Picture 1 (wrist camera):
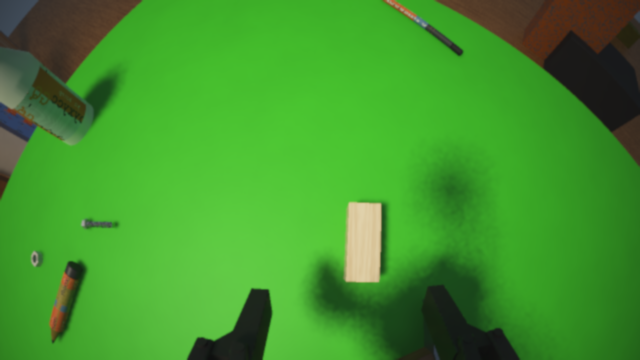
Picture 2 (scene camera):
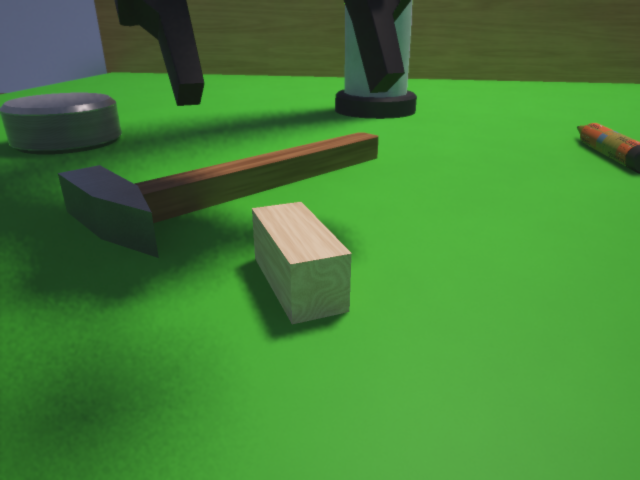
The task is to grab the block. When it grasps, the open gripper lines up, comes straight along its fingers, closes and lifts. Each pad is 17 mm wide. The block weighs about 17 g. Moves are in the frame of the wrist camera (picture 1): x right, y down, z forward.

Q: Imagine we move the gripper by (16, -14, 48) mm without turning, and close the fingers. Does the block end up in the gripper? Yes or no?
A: No

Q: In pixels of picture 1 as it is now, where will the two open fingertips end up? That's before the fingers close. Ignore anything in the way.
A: (307, 252) and (423, 249)

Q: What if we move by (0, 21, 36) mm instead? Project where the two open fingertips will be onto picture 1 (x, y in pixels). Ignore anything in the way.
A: (281, 308) and (402, 307)
